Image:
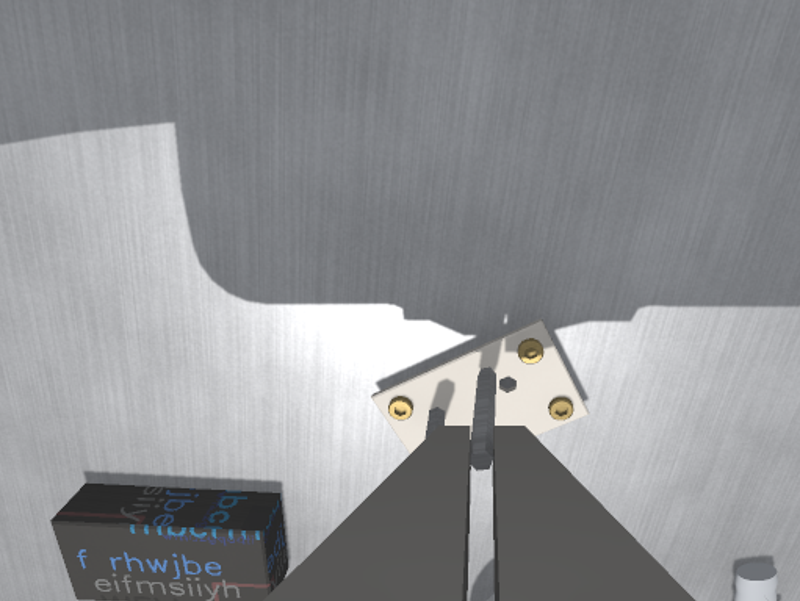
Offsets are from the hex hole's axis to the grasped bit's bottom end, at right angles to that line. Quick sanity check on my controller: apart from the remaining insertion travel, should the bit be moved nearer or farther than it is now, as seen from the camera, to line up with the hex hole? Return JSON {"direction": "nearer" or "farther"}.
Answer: {"direction": "farther"}
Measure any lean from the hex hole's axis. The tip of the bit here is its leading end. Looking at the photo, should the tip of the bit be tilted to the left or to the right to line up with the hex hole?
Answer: To the left.
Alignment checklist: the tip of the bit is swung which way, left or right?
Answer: right
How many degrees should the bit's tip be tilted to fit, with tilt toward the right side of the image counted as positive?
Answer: -2°
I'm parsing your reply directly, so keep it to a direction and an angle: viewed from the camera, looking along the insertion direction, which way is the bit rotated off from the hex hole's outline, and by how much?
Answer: clockwise 16°
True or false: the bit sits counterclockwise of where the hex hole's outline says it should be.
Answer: False.
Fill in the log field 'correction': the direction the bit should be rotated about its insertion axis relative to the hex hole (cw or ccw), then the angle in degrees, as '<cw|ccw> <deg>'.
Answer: ccw 16
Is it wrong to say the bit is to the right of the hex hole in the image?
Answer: Yes
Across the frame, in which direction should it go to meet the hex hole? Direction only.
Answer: right
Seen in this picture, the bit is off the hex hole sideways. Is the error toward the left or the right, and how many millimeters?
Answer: Toward the left, 4.9 mm
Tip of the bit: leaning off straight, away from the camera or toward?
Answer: Away
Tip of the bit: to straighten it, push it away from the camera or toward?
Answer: Toward
